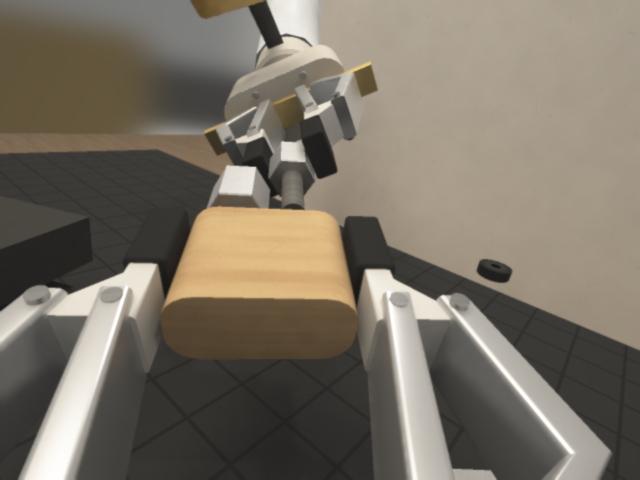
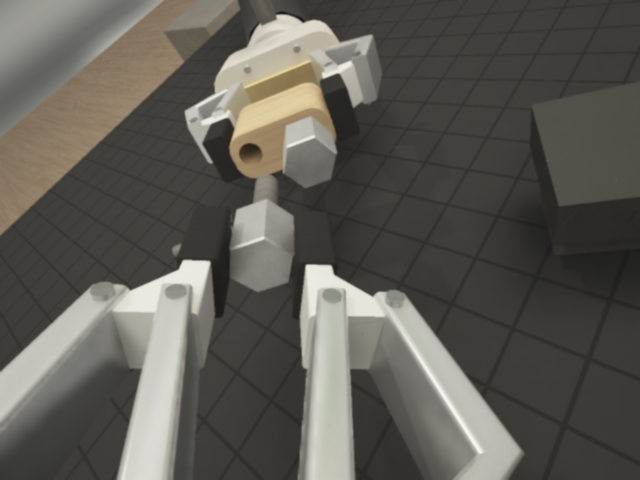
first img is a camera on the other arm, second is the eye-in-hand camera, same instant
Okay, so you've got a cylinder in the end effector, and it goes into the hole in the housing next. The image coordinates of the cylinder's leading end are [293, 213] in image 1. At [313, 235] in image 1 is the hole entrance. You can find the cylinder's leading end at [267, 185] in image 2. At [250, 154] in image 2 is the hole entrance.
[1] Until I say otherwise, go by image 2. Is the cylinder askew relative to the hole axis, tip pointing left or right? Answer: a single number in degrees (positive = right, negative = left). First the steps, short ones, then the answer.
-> Tip at [267, 185]
50 mm back along its center line: [261, 262]
If it were straight, that would be at [261, 262]
The difference has a component of 0.0 px right
At about 3.28 px/mm, that's 0.0 / 3.28 = 0.0 mm
Its tail end leans asin(0.0 / 50) = 0° that way
Final answer: 0

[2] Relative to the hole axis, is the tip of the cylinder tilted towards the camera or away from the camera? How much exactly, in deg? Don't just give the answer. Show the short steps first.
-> If it were straight, the cylinder would be seen about 28° from end-on
It's seen about 28° from end-on
Its tail end leans 28 - 28 = 0°
Final answer: 0°

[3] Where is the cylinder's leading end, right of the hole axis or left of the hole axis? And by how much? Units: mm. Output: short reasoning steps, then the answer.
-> Tip at [267, 185], hole at [250, 154]
Gap along the axis ≈ 23.8 mm
Pushed straight in, it lands at [269, 160]
Its miss has a component of 19.1 px right
Scale that way ≈ 2.2 px/mm
Offset = 19.1 / 2.2 = 8.7 mm
Final answer: 8.7 mm right

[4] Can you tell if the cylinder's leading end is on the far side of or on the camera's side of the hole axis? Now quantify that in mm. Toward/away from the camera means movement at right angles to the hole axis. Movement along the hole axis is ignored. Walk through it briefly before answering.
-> Image 2: tip at [267, 185], hole at [250, 154]
Image 1: tip at [293, 213], hole at [313, 235]
Let g be the gap along the axis, d the offset away from image 2's camera, and s the offset to the right in image 2
s ≈ 8.7 mm
In image 2 it looks 10.9 mm out along the axis: 0.41 g + 0.91 d - 0.05 s = 10.9
In image 1 it looks 9.7 mm out along the axis: 0.58 g - 0.75 d - 0.31 s = 9.7
Solving: g = 23.7 mm, d = 1.8 mm
Final answer: 1.8 mm to the far side
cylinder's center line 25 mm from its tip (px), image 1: [292, 184]
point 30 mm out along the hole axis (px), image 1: [309, 193]
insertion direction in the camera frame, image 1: [0.07, 0.58, -0.81]
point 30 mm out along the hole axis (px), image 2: [245, 185]
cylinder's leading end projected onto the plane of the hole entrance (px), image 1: [294, 249]
